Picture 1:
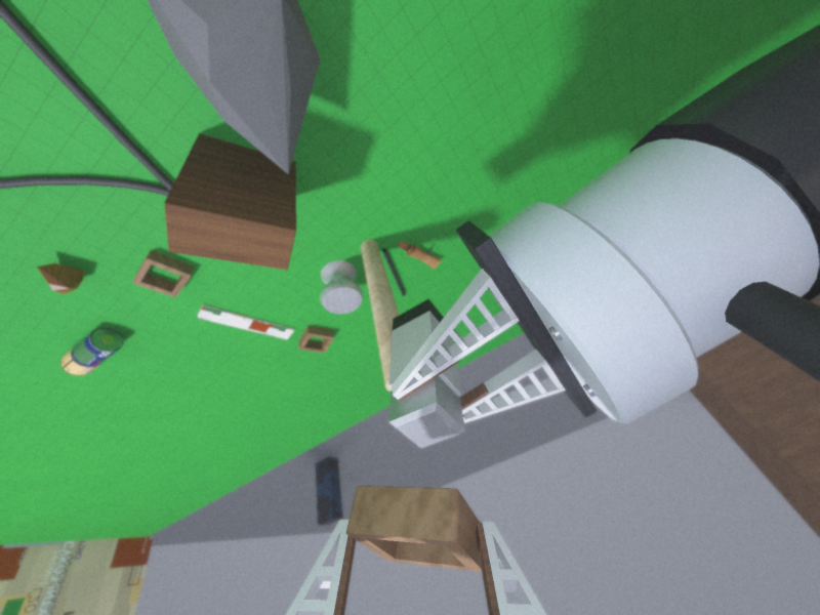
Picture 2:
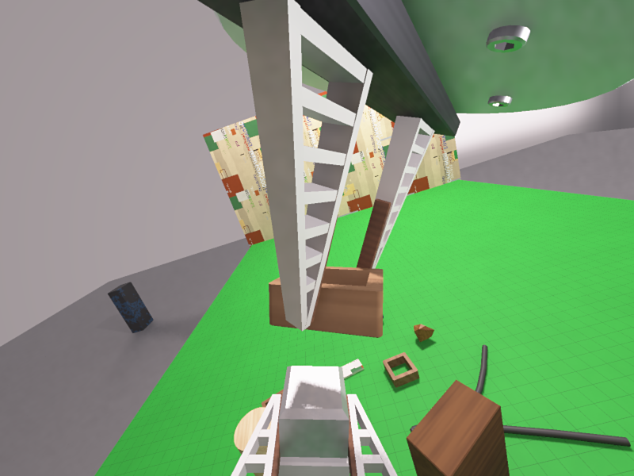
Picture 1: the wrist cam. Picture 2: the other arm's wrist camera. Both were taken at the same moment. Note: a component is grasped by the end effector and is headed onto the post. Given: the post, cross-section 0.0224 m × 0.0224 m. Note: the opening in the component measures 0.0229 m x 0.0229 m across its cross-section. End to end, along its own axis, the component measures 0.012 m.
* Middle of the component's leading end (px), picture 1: [421, 505]
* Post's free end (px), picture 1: [427, 430]
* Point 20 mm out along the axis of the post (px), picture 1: [430, 482]
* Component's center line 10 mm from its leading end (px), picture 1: [417, 544]
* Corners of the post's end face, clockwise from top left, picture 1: [395, 427], [435, 411], [459, 434], [421, 448]
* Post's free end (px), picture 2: [314, 385]
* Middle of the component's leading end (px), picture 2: [332, 311]
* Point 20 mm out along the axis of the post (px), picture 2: [314, 336]
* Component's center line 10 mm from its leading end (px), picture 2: [332, 281]
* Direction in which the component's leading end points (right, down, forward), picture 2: [0.01, 1.00, 0.05]
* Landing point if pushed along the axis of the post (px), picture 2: [331, 385]
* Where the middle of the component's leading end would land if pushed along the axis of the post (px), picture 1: [419, 423]
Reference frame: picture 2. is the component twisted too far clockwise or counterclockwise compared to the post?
clockwise
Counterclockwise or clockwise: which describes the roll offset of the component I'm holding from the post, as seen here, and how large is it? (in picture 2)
Clockwise, 15°.
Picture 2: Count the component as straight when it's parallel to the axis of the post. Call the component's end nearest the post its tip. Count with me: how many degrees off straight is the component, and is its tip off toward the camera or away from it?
10 degrees, toward the camera.
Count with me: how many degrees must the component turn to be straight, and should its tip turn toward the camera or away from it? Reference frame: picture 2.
10 degrees, away from the camera.
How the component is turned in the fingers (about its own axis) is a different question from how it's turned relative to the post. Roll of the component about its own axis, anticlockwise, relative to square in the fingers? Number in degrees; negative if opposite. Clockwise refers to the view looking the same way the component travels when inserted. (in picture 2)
19
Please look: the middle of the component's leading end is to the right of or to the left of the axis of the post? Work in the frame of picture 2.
Right
